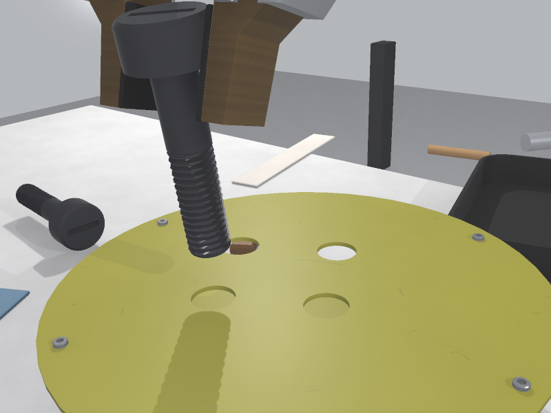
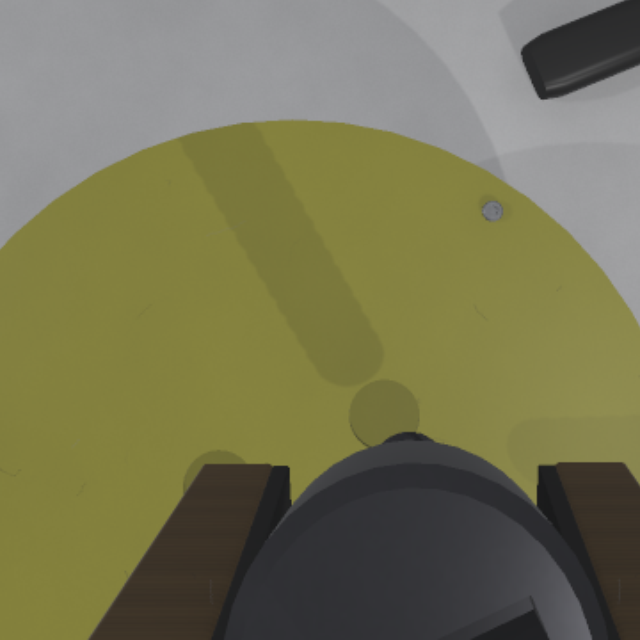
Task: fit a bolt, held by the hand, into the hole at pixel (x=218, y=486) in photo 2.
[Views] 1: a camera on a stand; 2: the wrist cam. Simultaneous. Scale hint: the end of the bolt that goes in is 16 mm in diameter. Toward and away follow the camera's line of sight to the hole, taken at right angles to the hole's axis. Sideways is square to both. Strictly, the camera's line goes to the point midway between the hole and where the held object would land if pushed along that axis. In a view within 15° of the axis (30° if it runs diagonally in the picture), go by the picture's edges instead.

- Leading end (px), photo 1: [210, 246]
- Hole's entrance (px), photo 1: [326, 305]
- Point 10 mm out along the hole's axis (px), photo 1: [326, 280]
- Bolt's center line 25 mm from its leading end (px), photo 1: [198, 187]
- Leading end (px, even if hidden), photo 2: [408, 470]
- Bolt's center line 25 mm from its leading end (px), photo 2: [409, 498]
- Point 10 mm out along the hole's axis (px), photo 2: [204, 503]
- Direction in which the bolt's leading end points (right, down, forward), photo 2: [0.00, 0.21, 0.98]
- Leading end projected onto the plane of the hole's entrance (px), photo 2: [408, 446]
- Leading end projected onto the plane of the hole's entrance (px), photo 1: [213, 284]
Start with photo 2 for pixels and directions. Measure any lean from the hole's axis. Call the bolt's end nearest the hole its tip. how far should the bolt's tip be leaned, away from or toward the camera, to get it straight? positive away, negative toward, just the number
-8°
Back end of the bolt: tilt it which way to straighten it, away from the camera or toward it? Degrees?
Away from the camera, 8°
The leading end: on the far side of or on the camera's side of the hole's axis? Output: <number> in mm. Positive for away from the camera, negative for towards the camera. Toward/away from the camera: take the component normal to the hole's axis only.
-25.2
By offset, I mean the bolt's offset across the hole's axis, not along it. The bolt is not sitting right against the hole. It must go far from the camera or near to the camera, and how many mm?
Far from the camera, by 25.2 mm.
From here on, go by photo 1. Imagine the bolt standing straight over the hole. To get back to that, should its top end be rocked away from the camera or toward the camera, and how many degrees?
Away from the camera, 7 degrees.
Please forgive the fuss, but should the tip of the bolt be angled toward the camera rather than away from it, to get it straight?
Yes
